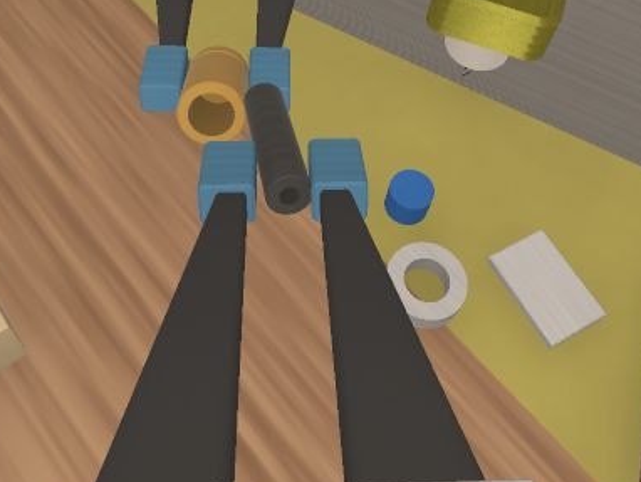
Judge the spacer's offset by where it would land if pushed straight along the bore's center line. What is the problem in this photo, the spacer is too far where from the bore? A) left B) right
B
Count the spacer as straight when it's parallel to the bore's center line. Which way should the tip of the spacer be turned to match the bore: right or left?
Right
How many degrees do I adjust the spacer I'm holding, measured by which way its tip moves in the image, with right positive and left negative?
9°
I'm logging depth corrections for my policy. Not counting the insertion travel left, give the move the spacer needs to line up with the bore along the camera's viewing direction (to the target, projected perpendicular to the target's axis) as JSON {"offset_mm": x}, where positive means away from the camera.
{"offset_mm": 5.3}
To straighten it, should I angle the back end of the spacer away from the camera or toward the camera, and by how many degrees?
Toward the camera, 7 degrees
